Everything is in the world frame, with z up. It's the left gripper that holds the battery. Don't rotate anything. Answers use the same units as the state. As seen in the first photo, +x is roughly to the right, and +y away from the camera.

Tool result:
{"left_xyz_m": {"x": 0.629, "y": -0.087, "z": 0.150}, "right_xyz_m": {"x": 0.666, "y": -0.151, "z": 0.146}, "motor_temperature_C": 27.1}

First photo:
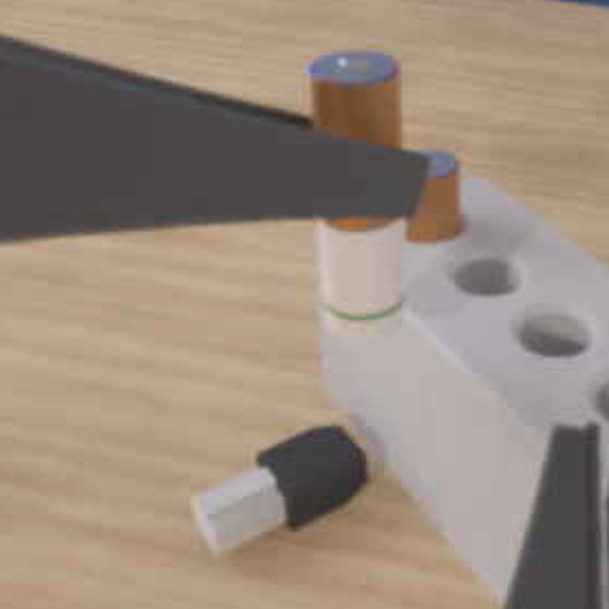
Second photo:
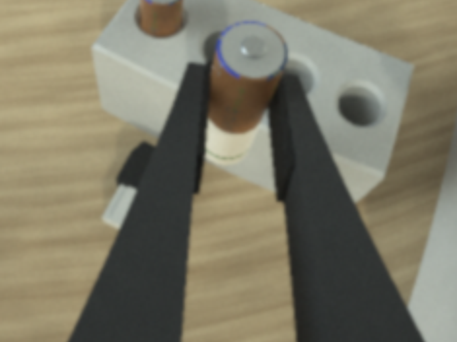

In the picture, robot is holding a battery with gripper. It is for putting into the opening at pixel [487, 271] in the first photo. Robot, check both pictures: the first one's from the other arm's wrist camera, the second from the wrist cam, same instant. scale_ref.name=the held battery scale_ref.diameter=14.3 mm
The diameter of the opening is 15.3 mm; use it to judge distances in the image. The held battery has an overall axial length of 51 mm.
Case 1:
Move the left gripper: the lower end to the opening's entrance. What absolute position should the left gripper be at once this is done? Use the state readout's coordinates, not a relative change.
{"x": 0.649, "y": -0.053, "z": 0.138}
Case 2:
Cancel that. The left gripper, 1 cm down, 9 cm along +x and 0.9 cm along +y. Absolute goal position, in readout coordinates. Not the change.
{"x": 0.719, "y": -0.078, "z": 0.140}
